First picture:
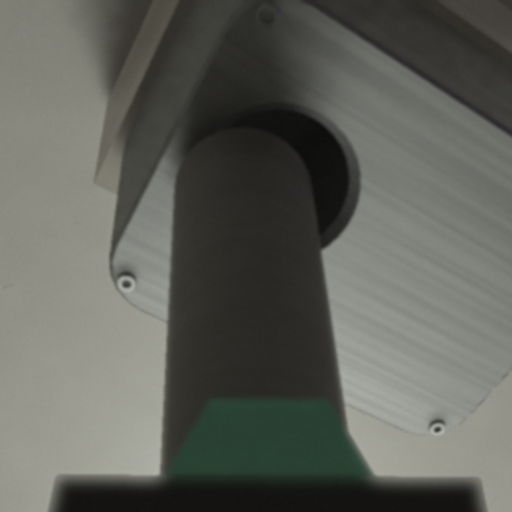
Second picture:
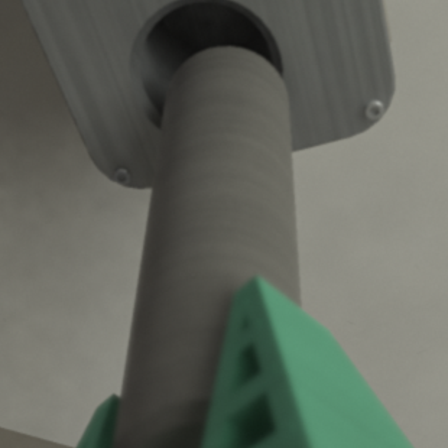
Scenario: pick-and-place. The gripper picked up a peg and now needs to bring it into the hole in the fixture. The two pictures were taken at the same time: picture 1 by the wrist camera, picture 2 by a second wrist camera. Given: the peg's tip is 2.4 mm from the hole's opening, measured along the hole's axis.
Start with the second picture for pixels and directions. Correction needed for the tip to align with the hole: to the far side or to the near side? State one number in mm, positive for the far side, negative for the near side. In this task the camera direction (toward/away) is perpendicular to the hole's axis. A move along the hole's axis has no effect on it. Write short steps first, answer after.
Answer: The second picture: tip at (227, 103), hole at (206, 75)
The first picture: tip at (243, 191), hole at (277, 188)
Let g be the gap along the axis, d the offset away from the second picture's camera, and s the offset to the right in the second picture
s ≈ 4.7 mm
In the second picture it looks 5.1 mm out along the axis: 0.41 g + 0.91 d - 0.03 s = 5.1
In the first picture it looks 0.0 mm out along the axis: 0.45 g - 0.75 d + 0.49 s = 0.0
Solving: g = 2.6 mm, d = 4.6 mm
Answer: -4.6

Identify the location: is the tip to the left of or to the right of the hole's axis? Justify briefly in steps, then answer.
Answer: Tip at (227, 103), hole at (206, 75)
Gap along the axis ≈ 2.4 mm
Pushed straight in, it lands at (227, 98)
Its miss has a component of 22.9 px right
Scale that way ≈ 4.82 px/mm
Offset = 22.9 / 4.82 = 4.8 mm
Answer: Right

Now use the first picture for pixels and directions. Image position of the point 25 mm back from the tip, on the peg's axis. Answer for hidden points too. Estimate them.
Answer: (246, 262)

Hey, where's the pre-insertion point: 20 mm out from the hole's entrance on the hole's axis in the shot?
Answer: (283, 242)

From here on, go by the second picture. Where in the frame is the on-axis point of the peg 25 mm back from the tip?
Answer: (224, 165)

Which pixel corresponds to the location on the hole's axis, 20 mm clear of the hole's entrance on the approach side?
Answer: (202, 121)

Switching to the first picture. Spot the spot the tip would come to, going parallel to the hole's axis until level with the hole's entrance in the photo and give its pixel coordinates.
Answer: (242, 185)

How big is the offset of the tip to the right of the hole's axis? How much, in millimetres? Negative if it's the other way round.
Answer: -6.5

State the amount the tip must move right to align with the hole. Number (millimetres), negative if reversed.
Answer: 6.5
